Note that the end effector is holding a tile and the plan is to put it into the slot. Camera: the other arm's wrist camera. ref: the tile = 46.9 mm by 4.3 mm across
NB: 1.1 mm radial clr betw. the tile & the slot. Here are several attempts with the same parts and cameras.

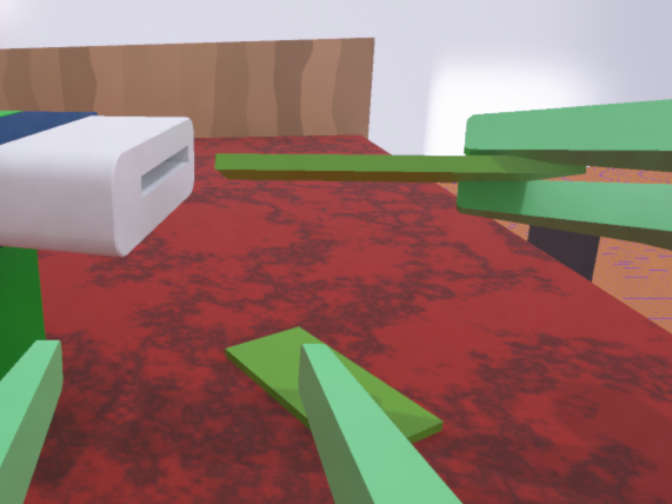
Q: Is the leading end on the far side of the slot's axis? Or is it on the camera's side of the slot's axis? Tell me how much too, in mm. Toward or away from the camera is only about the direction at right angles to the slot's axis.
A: 0.4 mm to the camera's side
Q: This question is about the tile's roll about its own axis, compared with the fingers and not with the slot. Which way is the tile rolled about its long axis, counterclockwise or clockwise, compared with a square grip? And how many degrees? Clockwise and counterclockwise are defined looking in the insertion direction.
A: 23° counterclockwise
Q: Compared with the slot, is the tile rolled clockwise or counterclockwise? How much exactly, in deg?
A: 17° clockwise
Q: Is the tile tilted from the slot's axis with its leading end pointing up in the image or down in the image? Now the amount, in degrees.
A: 2° down
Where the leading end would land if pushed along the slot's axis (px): (167,165)

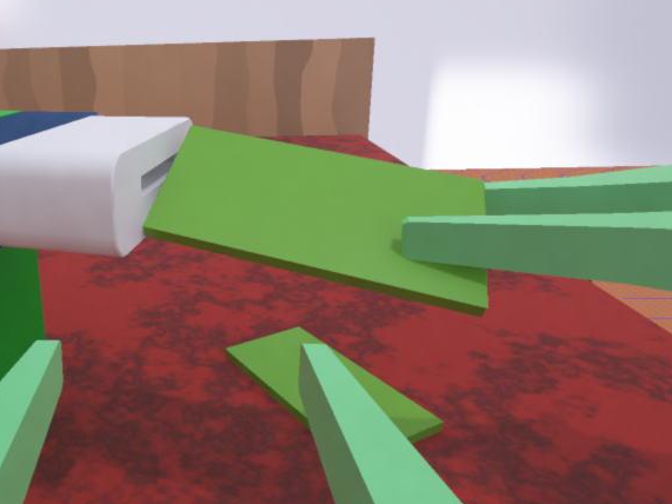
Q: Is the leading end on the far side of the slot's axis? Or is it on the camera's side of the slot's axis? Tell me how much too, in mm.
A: 5.3 mm to the camera's side
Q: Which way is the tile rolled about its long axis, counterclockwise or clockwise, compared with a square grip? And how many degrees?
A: 30° counterclockwise
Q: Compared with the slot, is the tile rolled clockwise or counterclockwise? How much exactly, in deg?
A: 30° counterclockwise
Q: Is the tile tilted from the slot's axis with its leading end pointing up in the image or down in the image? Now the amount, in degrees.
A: 9° up
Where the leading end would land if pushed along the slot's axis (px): (162,176)

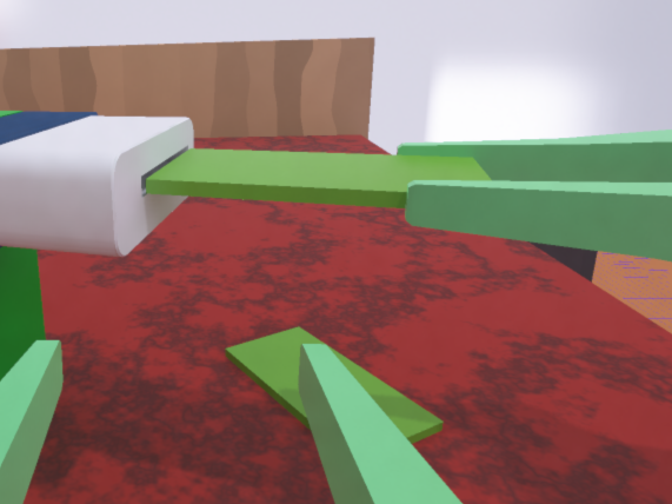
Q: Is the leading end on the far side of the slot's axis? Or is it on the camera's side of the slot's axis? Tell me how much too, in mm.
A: 0.0 mm
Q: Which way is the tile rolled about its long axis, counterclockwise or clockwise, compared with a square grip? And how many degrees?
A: 0°
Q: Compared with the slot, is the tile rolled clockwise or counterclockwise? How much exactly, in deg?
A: 0°
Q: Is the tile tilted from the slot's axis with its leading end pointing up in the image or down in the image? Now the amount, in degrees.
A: 0°
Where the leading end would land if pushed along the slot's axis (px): (167,168)

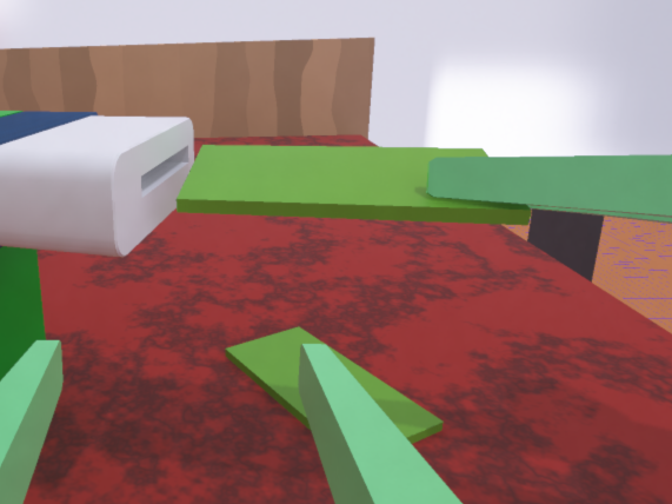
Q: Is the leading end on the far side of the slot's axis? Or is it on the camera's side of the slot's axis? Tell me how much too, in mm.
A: 1.9 mm to the far side
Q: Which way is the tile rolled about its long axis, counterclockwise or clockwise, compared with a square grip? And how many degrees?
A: 25° counterclockwise
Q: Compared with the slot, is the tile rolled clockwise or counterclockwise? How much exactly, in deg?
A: 9° counterclockwise
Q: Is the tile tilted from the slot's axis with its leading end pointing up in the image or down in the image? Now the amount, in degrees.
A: 1° down
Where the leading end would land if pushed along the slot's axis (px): (169,174)

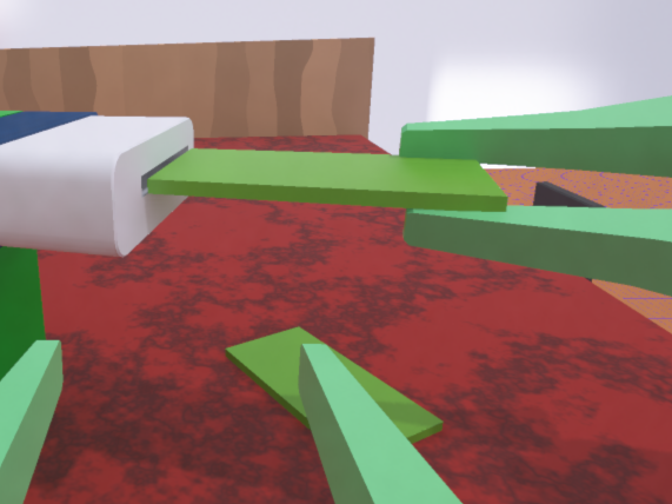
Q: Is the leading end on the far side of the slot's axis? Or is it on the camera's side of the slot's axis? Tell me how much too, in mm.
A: 0.1 mm to the far side
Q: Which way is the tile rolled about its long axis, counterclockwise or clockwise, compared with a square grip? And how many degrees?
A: 19° clockwise
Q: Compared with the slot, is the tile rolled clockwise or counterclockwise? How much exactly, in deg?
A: 0°
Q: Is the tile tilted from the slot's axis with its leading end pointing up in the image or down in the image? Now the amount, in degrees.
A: 0°
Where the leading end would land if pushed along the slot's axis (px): (167,168)

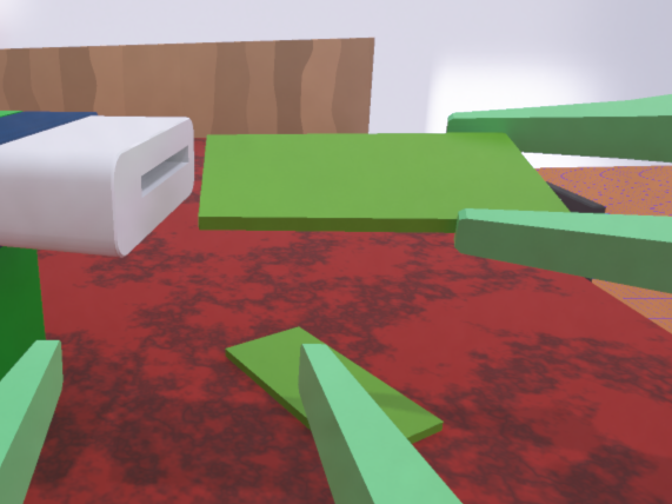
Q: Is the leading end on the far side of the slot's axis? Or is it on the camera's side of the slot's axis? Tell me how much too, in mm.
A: 12.8 mm to the camera's side
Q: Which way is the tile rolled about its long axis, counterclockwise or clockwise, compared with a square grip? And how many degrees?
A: 0°
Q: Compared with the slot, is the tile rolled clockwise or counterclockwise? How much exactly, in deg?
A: 17° counterclockwise
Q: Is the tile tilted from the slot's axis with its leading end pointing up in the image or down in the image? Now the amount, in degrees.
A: 3° down
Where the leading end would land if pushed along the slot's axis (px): (154,175)

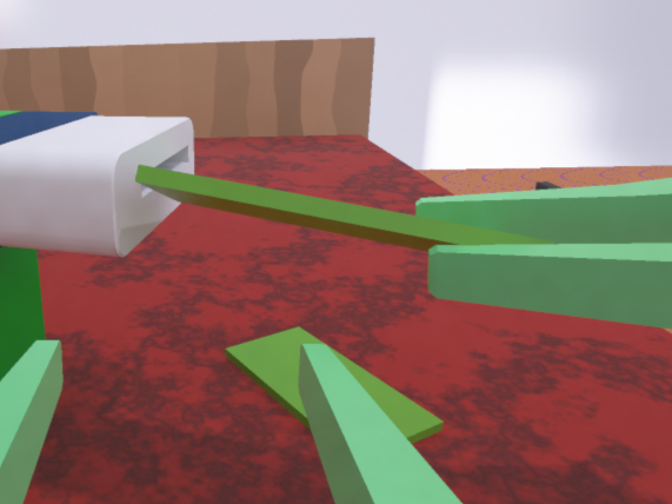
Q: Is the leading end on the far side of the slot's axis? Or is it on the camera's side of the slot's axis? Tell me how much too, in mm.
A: 23.1 mm to the camera's side
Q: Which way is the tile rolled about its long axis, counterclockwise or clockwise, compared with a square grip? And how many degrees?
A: 22° clockwise
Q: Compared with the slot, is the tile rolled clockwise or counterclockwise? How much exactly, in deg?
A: 22° clockwise
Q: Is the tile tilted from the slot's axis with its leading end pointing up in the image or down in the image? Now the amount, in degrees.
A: 8° up
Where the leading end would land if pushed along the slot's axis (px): (142,184)

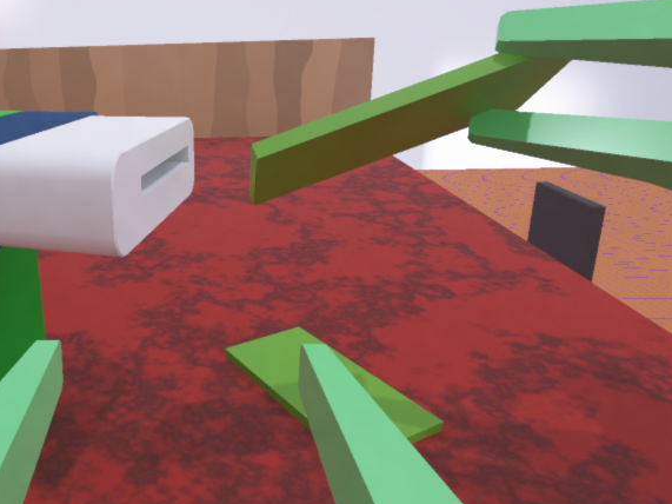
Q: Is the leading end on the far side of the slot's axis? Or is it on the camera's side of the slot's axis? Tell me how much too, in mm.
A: 8.8 mm to the camera's side
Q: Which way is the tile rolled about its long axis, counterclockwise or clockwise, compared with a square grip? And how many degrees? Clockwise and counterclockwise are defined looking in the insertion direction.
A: 17° counterclockwise
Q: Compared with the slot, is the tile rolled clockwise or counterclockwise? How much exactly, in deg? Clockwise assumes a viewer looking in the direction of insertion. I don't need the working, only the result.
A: 30° clockwise
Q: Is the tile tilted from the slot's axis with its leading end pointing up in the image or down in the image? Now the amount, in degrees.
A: 23° down
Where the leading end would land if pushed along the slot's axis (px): (158,174)
